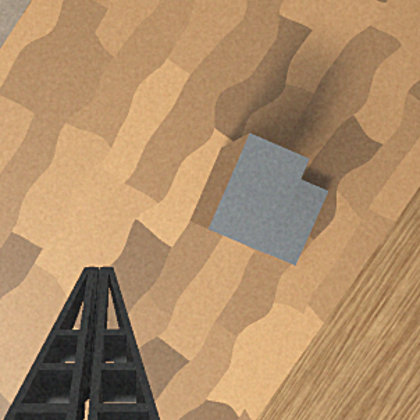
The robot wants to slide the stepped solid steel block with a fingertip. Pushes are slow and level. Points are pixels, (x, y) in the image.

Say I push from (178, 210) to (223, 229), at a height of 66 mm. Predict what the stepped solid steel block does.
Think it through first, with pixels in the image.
In the image, it goes mostly right.
The center of mass is at (247, 197). Projected to the push's height, it's at (263, 198).
The push's line passes below the center of mass.
Pushing right, below the center of mass, turns it counterclockwise.
Answer: It slides, and turns counterclockwise by about 20° (seen from above).
